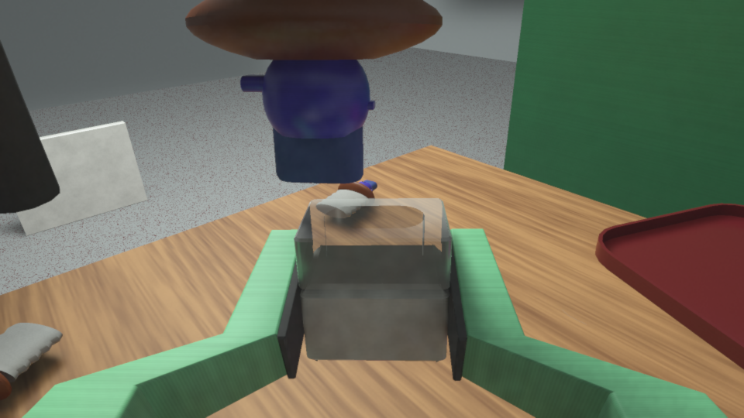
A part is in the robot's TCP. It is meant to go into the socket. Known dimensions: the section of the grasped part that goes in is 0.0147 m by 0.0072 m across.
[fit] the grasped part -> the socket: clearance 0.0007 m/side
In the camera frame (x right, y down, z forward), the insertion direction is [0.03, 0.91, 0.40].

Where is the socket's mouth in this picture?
(374, 216)
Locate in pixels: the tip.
(320, 177)
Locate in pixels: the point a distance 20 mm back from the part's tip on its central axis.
(314, 51)
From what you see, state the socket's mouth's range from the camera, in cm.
7.2 cm
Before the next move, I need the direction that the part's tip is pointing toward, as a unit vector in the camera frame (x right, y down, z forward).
[0.00, 0.94, 0.34]
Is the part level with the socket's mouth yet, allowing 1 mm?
no
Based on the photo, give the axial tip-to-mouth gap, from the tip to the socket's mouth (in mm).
4.8 mm
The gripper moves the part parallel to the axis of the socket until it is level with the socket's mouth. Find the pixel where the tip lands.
(322, 203)
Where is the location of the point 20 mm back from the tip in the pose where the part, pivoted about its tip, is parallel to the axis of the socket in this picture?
(310, 52)
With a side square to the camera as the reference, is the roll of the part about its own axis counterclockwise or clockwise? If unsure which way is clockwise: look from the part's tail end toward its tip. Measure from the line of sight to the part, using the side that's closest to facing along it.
clockwise
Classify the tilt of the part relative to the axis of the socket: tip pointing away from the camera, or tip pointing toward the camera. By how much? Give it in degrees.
toward, 4°
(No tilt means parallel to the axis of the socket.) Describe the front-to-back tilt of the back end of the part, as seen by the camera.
Leaning away from the camera
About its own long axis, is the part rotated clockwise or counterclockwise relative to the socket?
clockwise
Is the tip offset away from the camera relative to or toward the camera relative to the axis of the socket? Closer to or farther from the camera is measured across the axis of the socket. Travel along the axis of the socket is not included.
away
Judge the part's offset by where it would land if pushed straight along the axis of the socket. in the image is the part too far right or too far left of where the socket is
too far left
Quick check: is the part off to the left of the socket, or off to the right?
It's off to the left.
